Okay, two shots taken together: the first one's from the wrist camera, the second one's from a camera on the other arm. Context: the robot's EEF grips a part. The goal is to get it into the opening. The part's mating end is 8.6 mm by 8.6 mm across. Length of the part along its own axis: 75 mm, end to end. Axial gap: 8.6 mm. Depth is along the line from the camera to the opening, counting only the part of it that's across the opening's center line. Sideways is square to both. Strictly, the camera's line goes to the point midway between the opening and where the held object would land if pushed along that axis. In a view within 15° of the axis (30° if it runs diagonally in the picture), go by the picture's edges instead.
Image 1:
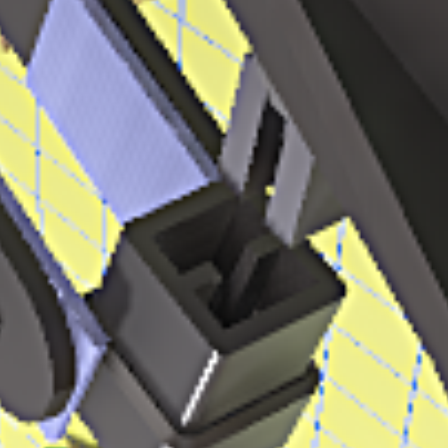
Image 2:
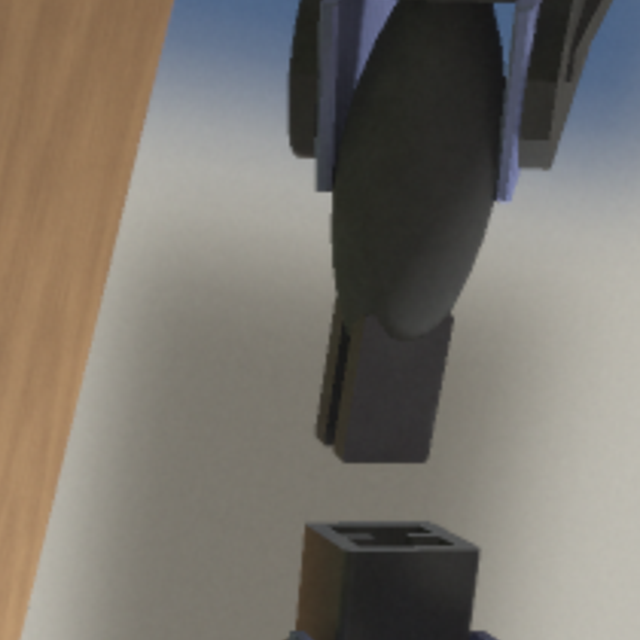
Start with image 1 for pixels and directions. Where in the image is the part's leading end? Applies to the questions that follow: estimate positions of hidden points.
x=293, y=192
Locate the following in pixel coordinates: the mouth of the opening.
x=234, y=259
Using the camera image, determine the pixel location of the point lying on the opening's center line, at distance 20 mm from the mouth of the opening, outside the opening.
x=301, y=116
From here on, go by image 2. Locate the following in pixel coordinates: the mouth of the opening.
x=389, y=535
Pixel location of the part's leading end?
x=369, y=450
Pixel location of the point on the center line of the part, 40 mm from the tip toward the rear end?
x=442, y=17
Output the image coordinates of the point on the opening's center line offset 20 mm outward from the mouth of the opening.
x=411, y=335
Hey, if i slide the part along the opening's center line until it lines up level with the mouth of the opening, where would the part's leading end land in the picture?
x=360, y=534
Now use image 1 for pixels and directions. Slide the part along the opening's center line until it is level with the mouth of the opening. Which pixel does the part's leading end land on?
x=265, y=251
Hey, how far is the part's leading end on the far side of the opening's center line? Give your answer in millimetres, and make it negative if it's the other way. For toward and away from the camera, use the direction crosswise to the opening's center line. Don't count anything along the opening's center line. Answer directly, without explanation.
2.2
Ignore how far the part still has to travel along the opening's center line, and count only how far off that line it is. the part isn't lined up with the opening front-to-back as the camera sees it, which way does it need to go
forward, toward the camera
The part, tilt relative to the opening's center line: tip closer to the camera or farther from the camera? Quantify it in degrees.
closer, 3°
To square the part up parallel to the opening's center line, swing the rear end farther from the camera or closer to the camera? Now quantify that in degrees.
closer, 3°
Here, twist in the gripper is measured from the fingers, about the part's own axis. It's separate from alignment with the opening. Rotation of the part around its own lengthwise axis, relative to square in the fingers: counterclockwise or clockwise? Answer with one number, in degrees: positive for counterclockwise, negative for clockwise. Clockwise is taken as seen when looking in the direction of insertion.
30
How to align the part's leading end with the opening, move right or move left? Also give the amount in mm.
left, 1.9 mm
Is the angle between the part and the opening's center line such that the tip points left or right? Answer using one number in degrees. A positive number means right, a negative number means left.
7
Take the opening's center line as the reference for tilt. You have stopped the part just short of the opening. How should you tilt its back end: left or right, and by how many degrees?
Right, 7°
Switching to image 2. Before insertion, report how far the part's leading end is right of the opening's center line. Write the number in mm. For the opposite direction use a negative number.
-2.8
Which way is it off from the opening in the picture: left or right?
Left
